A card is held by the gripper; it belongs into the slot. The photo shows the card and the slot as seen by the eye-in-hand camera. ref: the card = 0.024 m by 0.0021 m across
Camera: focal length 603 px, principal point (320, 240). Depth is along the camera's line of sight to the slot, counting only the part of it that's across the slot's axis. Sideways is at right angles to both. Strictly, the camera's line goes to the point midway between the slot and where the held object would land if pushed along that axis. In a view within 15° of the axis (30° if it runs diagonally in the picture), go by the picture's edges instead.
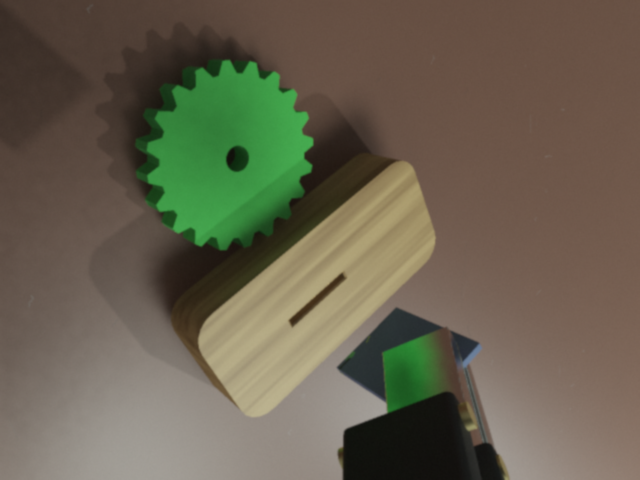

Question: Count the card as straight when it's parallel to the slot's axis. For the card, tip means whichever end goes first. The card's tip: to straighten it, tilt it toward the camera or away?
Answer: Toward, by 9°.
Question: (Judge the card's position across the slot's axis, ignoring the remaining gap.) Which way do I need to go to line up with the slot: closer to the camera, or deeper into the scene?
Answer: Deeper into the scene.
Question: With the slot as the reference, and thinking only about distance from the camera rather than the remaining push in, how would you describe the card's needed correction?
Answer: Further from the camera
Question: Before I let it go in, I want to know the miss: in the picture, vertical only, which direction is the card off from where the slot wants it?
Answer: Down
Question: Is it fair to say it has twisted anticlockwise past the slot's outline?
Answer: Yes
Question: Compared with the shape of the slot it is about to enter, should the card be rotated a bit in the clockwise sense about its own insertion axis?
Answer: Yes
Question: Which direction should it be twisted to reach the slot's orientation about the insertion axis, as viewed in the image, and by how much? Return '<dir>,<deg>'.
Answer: clockwise,4
